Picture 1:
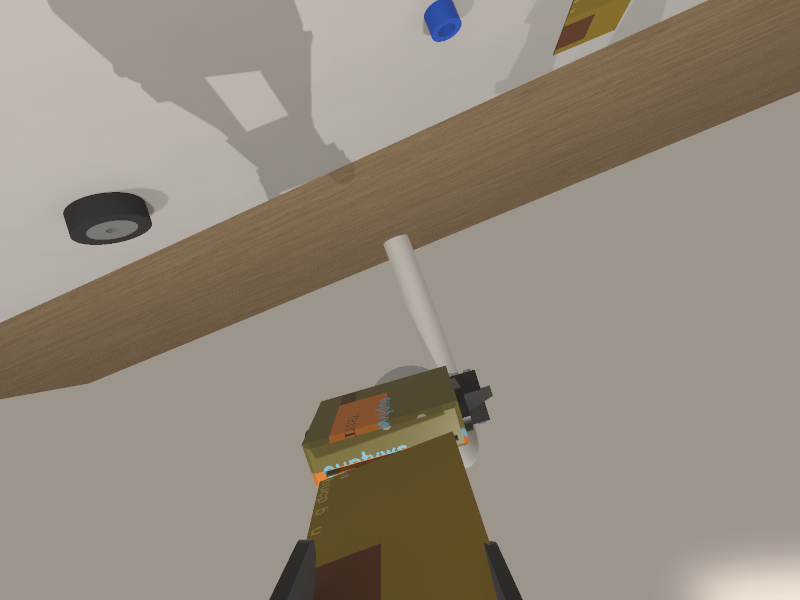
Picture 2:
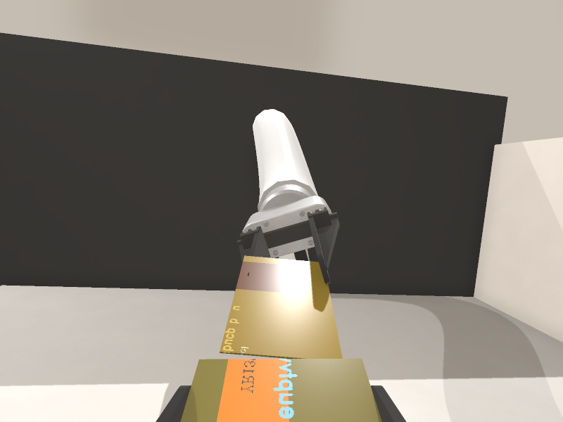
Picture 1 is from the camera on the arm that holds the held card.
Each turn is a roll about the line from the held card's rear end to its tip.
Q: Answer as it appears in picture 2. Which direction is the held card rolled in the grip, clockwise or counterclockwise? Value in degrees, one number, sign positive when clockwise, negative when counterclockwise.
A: +22
